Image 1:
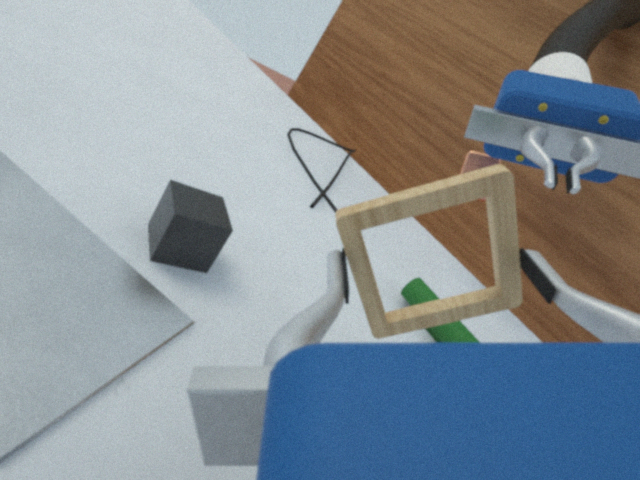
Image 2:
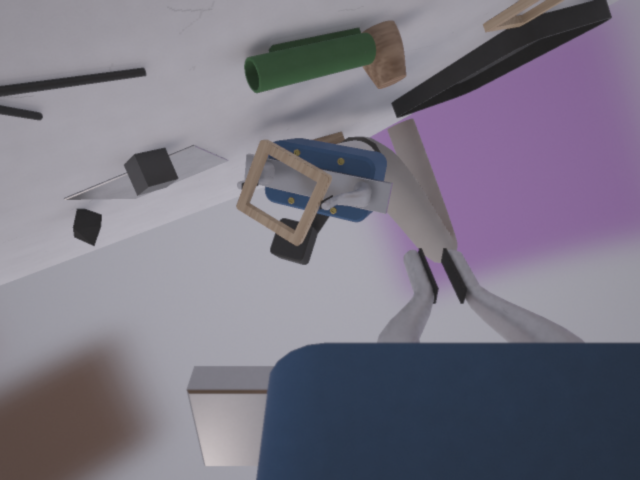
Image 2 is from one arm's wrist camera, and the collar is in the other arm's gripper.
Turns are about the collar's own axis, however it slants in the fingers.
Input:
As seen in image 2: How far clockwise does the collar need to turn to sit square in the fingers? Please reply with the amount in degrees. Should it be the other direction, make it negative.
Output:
-17
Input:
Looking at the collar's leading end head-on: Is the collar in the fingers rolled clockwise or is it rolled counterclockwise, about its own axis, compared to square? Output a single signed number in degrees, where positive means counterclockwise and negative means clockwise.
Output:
-17
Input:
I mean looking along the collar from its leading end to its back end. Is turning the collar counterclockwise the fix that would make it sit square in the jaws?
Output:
Yes
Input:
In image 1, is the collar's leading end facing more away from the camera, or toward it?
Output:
Away
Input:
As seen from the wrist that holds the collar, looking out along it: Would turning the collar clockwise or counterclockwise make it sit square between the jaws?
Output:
Clockwise
